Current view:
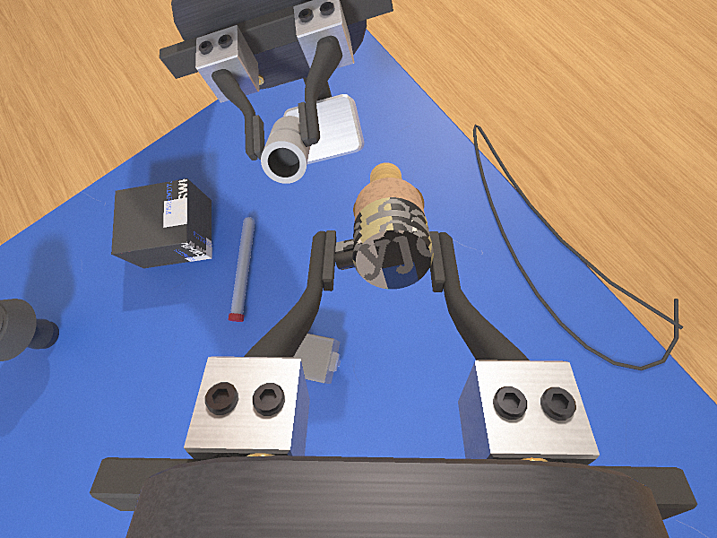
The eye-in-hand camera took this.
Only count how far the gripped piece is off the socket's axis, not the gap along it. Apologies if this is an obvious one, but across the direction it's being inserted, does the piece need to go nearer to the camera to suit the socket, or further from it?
further

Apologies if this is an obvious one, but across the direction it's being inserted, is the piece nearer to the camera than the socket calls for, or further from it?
nearer
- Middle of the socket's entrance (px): (283, 163)
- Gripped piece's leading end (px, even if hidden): (385, 176)
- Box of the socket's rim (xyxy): [268, 148, 299, 177]
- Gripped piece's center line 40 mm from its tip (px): (392, 252)
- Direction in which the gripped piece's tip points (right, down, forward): [0.01, -0.63, 0.78]
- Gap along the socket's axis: 10.8 mm
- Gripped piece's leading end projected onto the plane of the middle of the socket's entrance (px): (383, 161)
